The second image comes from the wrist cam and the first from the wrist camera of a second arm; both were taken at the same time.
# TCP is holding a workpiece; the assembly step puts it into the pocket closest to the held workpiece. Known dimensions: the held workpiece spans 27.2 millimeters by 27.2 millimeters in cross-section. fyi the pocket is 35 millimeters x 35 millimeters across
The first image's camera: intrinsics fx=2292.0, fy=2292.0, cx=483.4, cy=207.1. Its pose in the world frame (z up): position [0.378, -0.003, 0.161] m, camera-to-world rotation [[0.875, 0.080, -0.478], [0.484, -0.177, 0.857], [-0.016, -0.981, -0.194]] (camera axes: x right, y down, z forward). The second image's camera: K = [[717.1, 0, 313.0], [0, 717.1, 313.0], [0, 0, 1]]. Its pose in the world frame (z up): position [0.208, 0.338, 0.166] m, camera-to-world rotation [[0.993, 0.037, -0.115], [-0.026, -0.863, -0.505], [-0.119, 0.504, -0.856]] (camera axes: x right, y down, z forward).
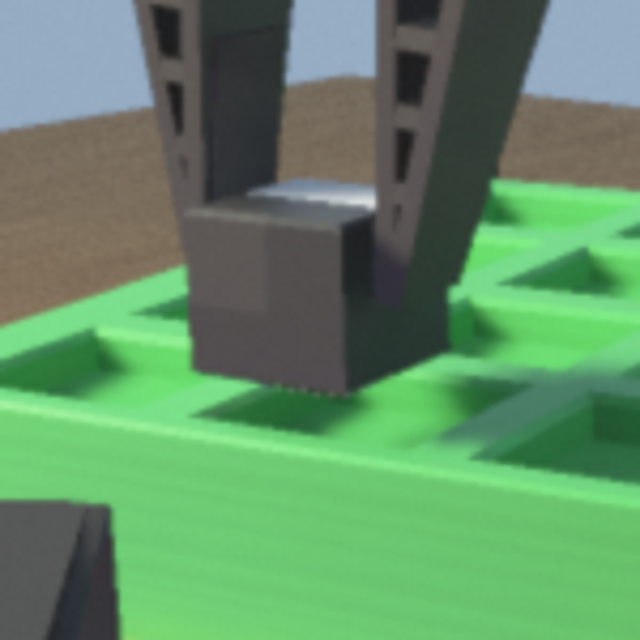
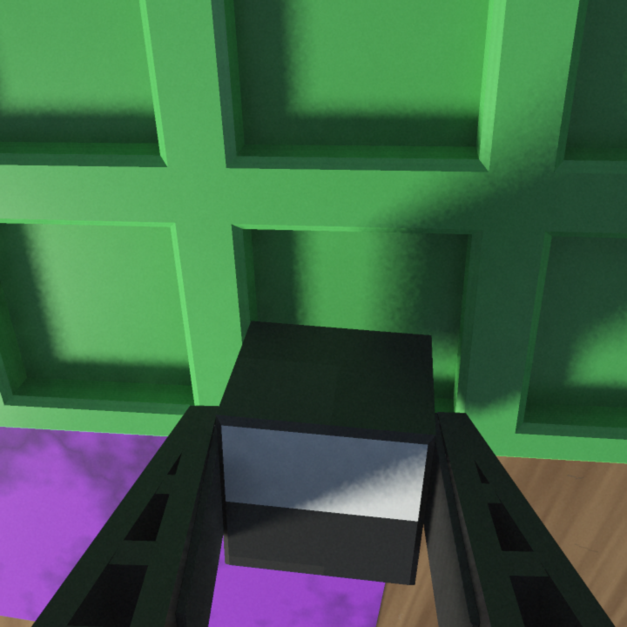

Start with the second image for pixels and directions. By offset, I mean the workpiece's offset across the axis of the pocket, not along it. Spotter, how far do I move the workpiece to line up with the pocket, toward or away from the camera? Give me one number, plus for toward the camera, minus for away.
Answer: +8.0 mm
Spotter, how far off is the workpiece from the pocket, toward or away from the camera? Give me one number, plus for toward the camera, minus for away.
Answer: -8.0 mm
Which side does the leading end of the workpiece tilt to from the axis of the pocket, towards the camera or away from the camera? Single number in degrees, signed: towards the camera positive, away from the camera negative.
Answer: 0
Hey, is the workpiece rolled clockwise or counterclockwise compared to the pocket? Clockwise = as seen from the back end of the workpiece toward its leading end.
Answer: Clockwise
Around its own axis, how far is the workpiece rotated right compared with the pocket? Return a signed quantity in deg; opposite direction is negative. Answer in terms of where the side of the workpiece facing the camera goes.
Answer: 3
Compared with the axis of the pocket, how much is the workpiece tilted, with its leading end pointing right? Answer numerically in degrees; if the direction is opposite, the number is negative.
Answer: 0
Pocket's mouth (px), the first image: (364, 400)
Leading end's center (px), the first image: (322, 365)
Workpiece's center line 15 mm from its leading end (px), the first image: (319, 265)
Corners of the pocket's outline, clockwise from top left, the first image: (199, 415), (329, 359), (524, 385), (405, 446)
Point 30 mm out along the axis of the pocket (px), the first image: (359, 202)
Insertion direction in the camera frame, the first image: [0.02, 0.98, 0.19]
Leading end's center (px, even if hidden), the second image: (337, 396)
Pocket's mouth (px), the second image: (354, 333)
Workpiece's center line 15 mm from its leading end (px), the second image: (327, 460)
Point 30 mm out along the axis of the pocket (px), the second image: (337, 458)
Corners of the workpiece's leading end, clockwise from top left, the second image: (257, 323), (424, 336), (409, 464), (260, 449)
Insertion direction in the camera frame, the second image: [0.12, -0.50, 0.86]
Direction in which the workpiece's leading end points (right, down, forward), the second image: [0.12, -0.50, 0.86]
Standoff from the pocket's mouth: 0.69 cm
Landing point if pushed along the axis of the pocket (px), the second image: (341, 372)
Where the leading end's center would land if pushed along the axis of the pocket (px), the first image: (324, 411)
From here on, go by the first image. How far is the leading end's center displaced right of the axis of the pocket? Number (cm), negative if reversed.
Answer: -0.61
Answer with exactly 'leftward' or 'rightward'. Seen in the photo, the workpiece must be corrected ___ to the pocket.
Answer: rightward
